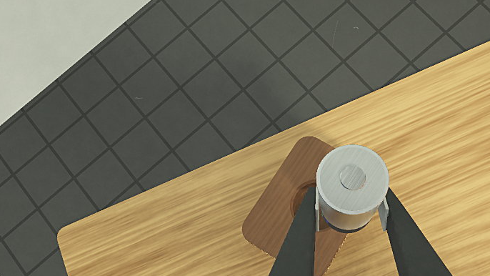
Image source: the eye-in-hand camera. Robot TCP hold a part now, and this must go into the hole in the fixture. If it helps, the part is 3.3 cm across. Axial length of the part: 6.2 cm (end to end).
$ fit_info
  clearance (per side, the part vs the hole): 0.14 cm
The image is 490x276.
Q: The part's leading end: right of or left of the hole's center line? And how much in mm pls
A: 19.4 mm right
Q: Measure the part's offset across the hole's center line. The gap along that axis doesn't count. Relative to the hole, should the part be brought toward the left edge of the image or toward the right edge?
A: It should be brought toward the left edge.
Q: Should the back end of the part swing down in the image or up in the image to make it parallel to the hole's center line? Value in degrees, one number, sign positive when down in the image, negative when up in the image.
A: -1
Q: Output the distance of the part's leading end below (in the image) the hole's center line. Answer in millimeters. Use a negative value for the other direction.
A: 8.5
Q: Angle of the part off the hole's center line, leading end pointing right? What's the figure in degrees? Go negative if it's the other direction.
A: 1
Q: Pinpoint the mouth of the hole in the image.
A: x=317, y=205
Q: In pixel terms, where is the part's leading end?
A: x=347, y=207
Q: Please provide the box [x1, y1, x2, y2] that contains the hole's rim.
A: [292, 181, 341, 229]
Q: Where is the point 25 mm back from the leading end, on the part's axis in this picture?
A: x=349, y=197
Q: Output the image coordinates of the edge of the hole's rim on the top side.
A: x=317, y=181
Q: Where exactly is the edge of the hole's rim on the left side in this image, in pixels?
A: x=292, y=205
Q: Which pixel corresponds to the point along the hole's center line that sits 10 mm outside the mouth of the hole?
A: x=317, y=201
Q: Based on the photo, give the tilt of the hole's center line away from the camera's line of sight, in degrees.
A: 14
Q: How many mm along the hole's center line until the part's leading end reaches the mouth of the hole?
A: Unclear from nearly end-on: roughly 14 to 39 mm. A side view would settle it.
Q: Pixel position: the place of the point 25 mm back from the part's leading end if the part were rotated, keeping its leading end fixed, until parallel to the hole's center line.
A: x=350, y=197
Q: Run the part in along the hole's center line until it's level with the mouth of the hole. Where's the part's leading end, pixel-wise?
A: x=344, y=216
